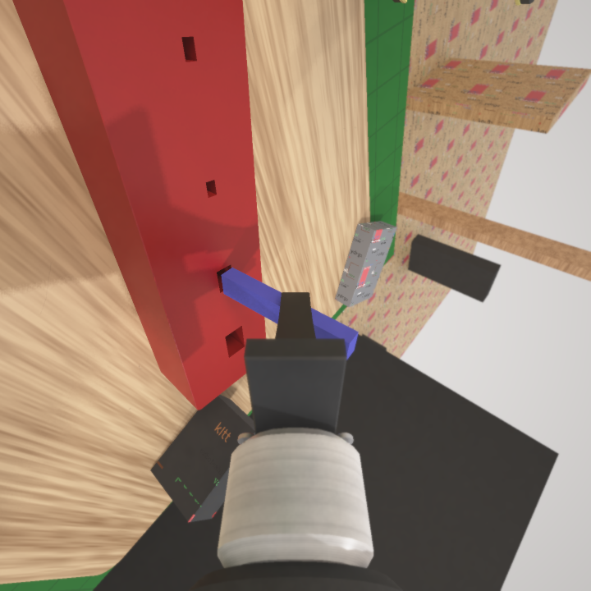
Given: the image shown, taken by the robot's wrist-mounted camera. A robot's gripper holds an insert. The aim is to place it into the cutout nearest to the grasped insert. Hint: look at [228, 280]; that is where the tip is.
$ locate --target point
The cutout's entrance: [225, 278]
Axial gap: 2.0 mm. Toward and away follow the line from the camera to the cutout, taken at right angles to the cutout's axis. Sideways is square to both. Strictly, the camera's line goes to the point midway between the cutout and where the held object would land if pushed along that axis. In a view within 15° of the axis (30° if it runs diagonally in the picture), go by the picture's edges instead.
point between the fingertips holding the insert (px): [295, 310]
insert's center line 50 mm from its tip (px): [310, 324]

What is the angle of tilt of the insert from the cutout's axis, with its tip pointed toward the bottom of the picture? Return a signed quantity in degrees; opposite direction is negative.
4.1

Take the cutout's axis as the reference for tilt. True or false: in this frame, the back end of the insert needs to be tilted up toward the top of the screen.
False
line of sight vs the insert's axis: 54.8 deg
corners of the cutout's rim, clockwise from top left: [216, 272], [230, 264], [233, 285], [220, 293]
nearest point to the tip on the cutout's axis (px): [228, 280]

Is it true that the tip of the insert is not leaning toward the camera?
No

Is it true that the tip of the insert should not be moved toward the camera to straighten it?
Yes
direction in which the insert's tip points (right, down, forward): [-0.81, -0.41, 0.41]
